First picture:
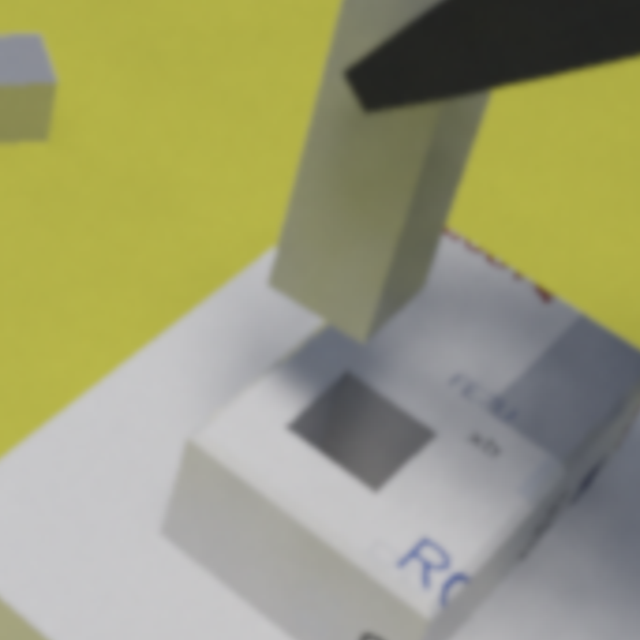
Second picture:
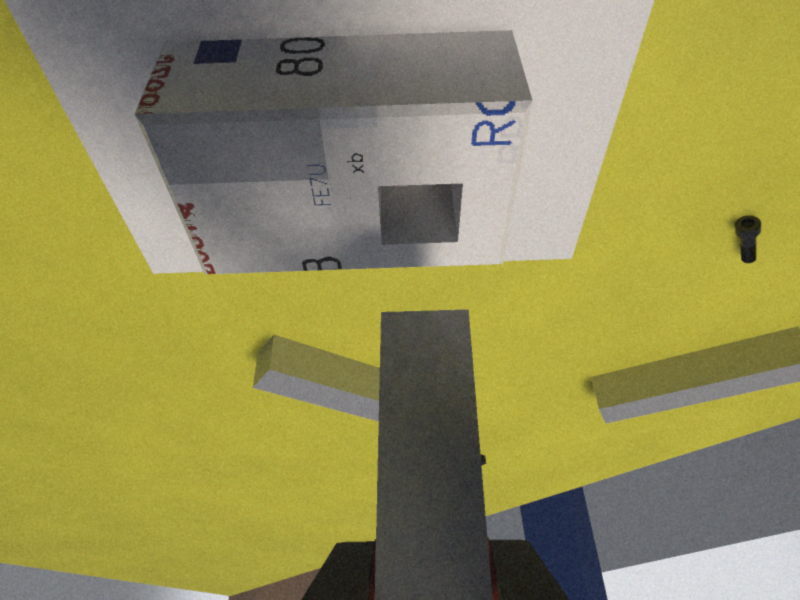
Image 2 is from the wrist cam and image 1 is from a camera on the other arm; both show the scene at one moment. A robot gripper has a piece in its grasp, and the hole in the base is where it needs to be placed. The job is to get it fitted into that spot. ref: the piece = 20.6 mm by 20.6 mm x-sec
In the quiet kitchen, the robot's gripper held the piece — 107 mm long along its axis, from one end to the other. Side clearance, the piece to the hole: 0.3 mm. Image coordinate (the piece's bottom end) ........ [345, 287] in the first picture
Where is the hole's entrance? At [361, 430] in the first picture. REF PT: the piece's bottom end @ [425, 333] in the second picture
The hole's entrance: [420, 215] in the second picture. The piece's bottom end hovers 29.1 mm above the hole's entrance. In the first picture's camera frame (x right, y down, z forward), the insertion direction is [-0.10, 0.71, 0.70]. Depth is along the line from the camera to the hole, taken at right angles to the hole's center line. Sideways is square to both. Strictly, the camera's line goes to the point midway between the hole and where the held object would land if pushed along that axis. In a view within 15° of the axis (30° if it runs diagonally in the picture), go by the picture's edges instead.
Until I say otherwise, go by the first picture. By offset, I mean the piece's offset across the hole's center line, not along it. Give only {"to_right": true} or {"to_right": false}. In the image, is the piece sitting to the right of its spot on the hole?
{"to_right": false}

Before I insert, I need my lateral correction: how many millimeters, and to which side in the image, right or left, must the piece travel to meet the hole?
11.7 mm, right

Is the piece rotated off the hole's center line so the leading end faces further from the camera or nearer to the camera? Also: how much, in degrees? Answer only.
Nearer, 3 deg

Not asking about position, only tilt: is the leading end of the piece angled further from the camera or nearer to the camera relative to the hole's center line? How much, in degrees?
Nearer, 3 deg

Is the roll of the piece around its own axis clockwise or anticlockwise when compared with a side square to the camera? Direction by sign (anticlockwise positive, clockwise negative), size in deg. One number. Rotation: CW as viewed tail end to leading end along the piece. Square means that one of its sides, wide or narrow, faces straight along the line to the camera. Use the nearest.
-21

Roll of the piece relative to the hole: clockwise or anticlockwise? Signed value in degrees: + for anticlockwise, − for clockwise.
2

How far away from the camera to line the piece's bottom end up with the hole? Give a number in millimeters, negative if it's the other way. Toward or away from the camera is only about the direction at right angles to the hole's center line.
-4.4

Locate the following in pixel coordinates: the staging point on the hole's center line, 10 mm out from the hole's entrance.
[375, 396]

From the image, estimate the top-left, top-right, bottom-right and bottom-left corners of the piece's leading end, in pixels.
[266, 285], [328, 233], [424, 288], [363, 344]

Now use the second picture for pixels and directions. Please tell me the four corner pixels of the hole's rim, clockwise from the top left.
[377, 186], [463, 183], [458, 242], [381, 244]

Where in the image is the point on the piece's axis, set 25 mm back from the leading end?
[428, 428]

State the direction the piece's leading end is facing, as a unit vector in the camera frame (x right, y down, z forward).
[0.00, -0.82, 0.58]

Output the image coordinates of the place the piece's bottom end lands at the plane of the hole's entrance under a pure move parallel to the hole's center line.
[419, 248]

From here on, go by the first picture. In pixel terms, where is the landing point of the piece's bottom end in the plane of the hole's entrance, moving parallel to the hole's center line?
[308, 392]

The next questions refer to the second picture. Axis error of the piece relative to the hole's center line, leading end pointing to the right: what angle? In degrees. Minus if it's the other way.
2

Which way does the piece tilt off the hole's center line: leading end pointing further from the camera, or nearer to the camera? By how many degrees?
Nearer, 3 deg

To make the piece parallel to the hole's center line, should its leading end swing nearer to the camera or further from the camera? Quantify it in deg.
Further, 3 deg

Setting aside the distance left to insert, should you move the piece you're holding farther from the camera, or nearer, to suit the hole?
Nearer

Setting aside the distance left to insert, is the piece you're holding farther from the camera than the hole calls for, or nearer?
Farther
